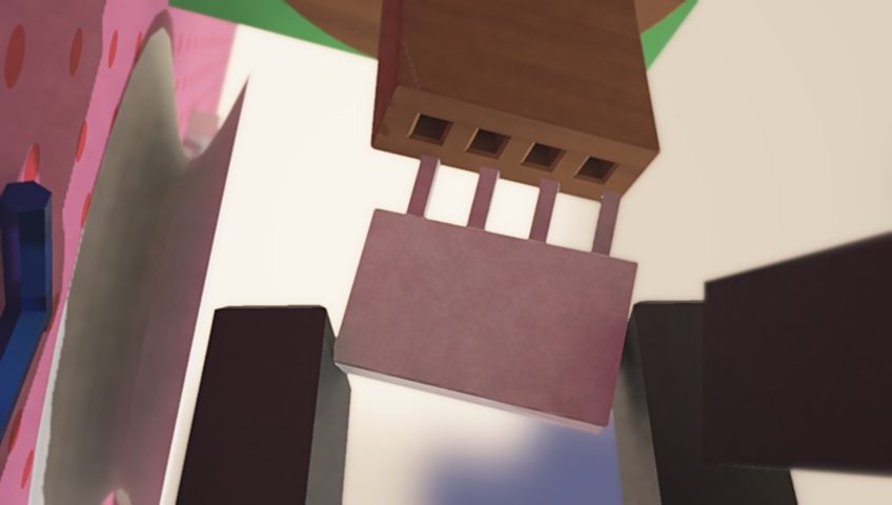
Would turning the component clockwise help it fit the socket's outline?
Yes.

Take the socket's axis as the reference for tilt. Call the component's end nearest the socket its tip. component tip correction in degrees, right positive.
-14.9

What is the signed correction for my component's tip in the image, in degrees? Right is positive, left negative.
-14.9°

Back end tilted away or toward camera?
away

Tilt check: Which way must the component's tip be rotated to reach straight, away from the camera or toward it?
The tip must be rotated 16.4° away from the camera.

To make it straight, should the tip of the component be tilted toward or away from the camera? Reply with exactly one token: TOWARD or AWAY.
AWAY
